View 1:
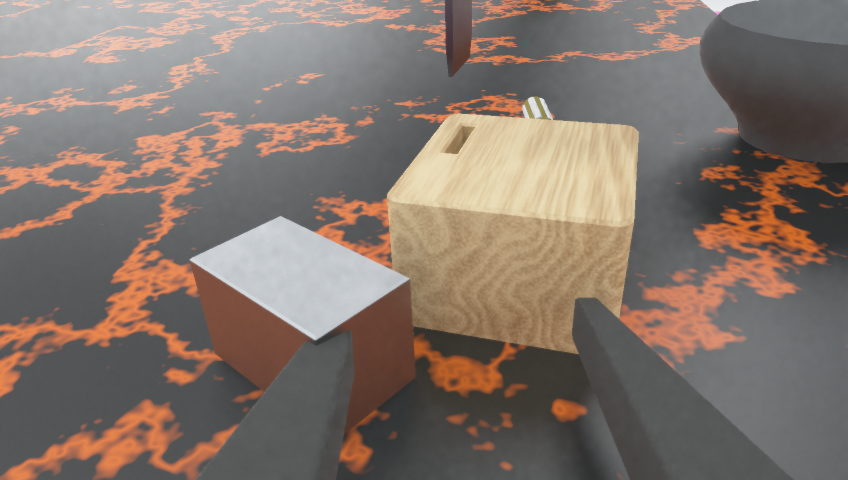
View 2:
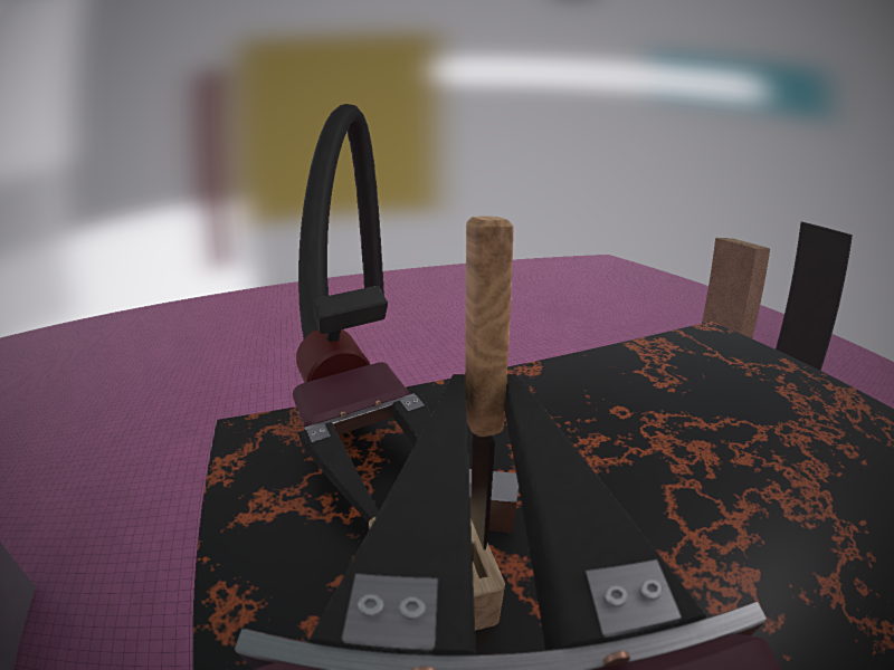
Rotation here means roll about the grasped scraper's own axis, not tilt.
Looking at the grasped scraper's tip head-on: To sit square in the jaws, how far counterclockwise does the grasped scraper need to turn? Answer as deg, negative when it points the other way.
14.4
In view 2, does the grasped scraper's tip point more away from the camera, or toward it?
Away
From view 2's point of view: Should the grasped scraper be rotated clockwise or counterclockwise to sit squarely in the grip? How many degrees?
14.4° clockwise
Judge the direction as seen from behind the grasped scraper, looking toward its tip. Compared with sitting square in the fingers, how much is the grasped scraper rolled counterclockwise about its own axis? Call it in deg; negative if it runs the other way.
14.4
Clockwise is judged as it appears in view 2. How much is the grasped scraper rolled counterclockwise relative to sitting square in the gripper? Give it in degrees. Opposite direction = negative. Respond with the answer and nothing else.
14.4
